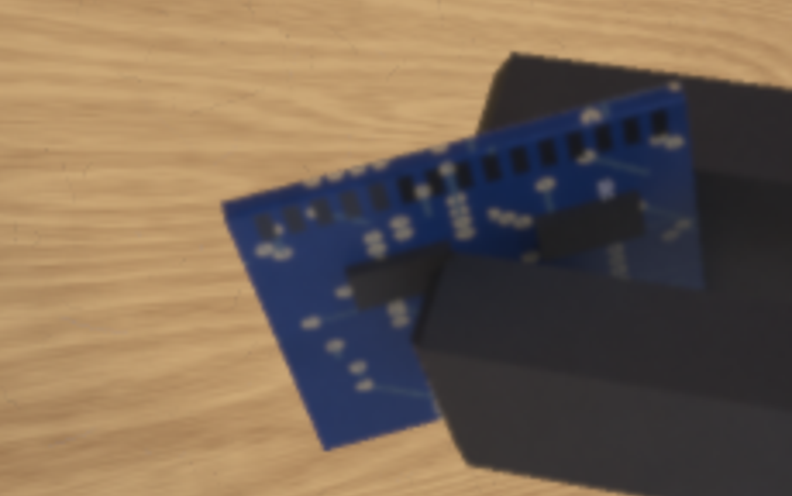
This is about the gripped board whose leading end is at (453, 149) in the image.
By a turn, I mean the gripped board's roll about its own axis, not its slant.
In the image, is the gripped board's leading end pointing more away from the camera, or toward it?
toward
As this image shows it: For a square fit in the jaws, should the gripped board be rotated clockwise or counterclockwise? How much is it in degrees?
28 degrees clockwise
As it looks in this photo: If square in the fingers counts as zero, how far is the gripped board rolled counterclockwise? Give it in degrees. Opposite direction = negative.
28
